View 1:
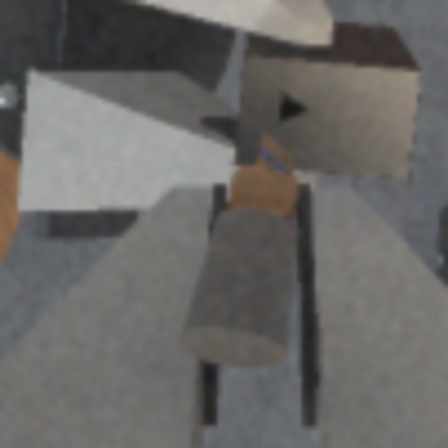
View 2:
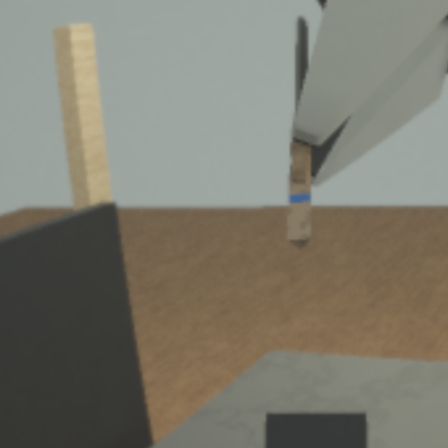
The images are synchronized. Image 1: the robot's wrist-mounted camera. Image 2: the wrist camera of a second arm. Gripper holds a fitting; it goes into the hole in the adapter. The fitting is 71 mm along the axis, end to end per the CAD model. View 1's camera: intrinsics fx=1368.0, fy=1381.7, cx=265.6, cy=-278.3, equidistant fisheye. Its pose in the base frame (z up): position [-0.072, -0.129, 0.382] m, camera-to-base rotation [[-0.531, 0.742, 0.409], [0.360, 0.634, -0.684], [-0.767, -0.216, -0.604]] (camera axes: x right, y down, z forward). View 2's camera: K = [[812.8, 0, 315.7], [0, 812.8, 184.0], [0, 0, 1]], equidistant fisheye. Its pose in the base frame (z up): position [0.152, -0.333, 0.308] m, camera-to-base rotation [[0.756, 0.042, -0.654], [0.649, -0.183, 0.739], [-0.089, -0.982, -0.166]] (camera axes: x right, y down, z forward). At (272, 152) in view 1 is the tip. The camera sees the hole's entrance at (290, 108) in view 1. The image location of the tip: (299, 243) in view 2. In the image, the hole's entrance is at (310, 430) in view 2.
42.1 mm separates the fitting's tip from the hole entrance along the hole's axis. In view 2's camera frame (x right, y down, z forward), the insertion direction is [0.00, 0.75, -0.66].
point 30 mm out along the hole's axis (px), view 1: (292, 150)
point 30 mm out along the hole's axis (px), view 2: (310, 298)
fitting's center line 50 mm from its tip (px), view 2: (301, 80)
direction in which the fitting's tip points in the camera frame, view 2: [0.00, 0.77, -0.63]
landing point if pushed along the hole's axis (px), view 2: (297, 423)
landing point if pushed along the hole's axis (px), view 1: (272, 91)
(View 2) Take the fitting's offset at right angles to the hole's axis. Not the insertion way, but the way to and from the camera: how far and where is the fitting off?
3 mm too close to the camera
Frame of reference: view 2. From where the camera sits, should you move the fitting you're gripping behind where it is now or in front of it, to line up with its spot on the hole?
Behind
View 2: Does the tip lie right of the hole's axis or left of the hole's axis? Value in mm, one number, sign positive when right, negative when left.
-2
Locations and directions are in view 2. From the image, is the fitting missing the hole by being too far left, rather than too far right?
Yes
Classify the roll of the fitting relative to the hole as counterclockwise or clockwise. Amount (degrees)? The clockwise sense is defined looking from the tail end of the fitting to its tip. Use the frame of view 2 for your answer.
Unclear from this view: probably between 18° clockwise and 15° counterclockwise. I'd look again from closer, or from another side.
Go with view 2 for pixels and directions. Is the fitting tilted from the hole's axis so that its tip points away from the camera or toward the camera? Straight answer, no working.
away
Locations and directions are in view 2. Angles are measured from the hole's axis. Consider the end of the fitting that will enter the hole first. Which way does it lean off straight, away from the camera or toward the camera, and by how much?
Away from the camera, 2°
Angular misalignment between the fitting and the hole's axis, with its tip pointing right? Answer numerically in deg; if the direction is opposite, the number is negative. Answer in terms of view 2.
0
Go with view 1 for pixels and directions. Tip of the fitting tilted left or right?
Right
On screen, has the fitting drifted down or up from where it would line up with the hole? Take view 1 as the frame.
Up
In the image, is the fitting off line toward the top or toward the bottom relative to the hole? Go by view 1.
Toward the top
